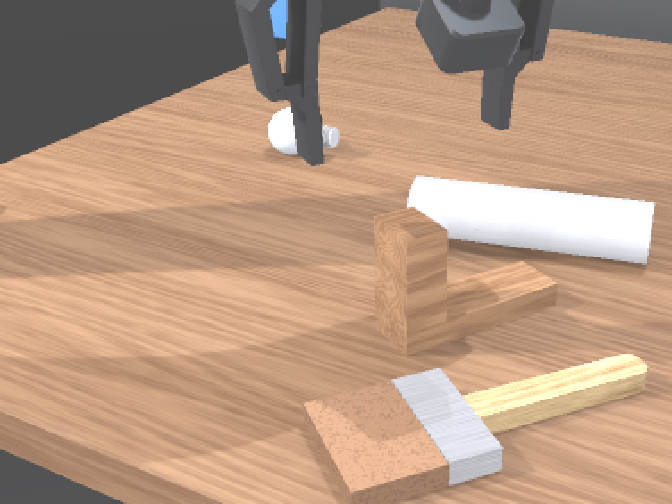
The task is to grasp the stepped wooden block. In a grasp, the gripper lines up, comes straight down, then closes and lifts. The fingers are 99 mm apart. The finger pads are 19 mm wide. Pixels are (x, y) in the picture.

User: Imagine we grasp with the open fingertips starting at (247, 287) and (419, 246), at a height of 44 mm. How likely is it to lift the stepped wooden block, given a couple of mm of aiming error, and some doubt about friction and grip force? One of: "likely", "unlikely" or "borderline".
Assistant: borderline
